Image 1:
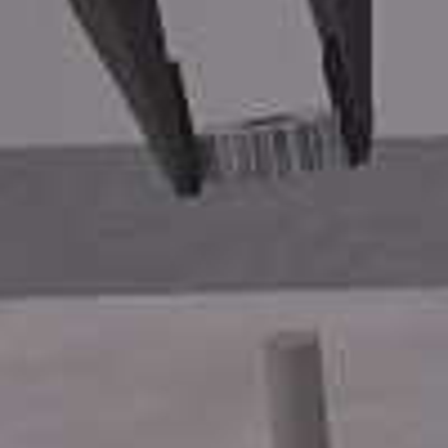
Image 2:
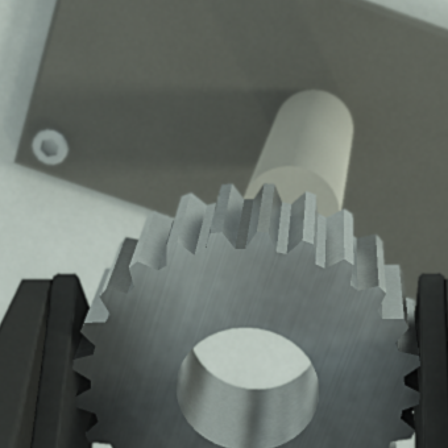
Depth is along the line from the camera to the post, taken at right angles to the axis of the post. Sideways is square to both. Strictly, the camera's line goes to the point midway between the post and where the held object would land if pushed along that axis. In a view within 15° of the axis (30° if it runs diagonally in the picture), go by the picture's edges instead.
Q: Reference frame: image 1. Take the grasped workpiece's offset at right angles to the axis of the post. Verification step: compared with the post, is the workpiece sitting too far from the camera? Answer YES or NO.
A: NO
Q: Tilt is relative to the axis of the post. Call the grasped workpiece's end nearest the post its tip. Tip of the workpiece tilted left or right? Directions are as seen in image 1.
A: Right
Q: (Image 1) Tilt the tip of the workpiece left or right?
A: Left
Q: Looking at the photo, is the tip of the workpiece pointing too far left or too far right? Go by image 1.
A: It's pointing too far right.
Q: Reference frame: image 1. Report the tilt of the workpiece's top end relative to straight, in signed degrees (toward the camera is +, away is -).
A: -5°
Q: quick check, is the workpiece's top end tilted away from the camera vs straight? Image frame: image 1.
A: yes
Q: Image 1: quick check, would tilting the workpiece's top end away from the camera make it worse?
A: yes
